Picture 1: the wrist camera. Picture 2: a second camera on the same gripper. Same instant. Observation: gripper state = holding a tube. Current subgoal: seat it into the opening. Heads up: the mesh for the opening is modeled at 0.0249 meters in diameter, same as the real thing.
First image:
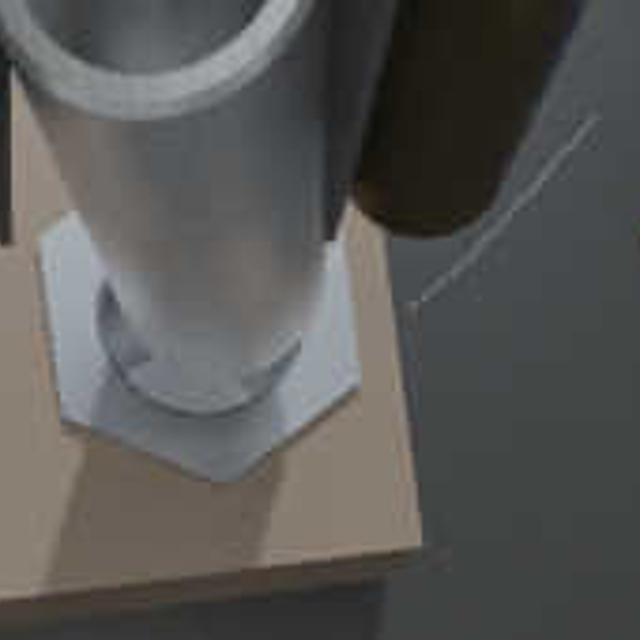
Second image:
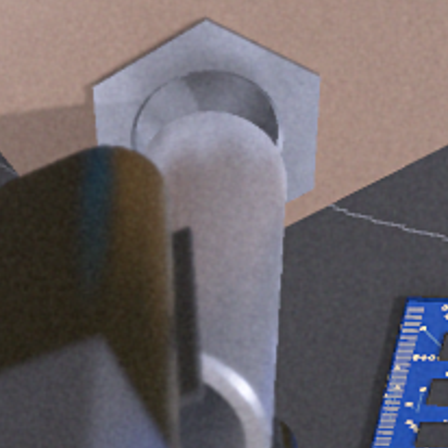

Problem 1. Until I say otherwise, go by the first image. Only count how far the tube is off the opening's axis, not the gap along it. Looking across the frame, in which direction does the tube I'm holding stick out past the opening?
To the right.

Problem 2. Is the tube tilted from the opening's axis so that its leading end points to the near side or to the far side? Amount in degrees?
7 degrees to the far side

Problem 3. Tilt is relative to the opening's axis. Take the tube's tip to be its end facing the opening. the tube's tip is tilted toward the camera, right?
no

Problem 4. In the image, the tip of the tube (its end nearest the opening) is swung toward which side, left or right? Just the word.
right
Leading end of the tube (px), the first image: [220, 272]
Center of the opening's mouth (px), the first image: [201, 309]
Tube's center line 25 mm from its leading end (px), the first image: [202, 186]
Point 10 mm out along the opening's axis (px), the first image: [210, 276]
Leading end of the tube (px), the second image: [211, 181]
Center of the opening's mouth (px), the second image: [207, 140]
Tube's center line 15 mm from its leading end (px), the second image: [203, 221]
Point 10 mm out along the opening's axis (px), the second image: [210, 170]
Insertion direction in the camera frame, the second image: [-0.01, -0.60, 0.80]
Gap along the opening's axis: 12.0 mm
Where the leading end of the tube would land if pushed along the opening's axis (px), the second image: [207, 145]
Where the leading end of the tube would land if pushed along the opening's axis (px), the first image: [209, 312]

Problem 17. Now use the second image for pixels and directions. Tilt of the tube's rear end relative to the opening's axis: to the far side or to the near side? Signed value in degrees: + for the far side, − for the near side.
-9

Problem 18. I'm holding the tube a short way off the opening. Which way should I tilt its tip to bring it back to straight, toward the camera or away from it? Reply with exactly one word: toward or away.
toward

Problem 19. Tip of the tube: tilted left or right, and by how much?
Right by 8°
